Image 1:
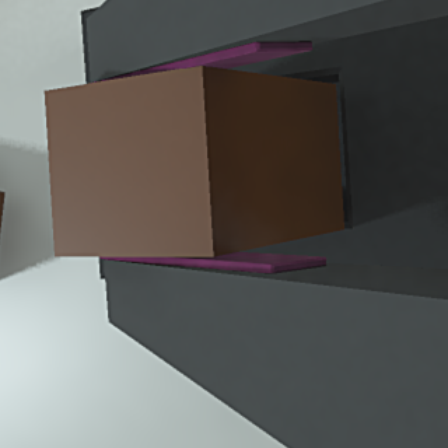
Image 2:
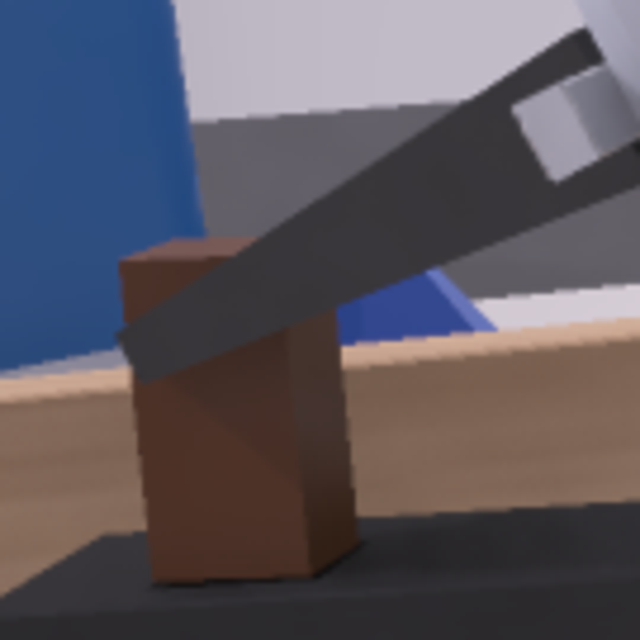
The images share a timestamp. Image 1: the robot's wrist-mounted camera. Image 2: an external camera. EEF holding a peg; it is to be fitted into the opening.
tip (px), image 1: [267, 162]
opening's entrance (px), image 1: [267, 154]
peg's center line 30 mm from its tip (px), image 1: [155, 166]
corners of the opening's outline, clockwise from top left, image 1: [197, 93], [336, 73], [346, 222], [206, 225]
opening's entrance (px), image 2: [260, 564]
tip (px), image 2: [257, 561]
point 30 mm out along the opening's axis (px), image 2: [225, 309]
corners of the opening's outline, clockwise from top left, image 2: [152, 588], [208, 551], [363, 541], [313, 578]
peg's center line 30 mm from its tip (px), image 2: [231, 305]
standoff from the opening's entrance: 1 mm
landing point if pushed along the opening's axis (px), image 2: [258, 566]
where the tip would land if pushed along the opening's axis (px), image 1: [269, 162]
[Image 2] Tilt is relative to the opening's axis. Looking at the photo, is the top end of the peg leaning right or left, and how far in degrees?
Right, 2°
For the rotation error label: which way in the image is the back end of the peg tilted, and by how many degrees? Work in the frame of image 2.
Right, 2°
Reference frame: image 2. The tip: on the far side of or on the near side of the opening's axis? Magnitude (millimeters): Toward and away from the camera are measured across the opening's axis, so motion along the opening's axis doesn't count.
near side, 1 mm
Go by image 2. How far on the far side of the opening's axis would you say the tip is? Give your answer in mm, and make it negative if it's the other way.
-1
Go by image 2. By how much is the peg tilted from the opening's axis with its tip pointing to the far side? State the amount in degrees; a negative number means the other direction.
-1
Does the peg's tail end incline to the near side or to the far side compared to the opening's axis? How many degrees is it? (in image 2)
far side, 1°
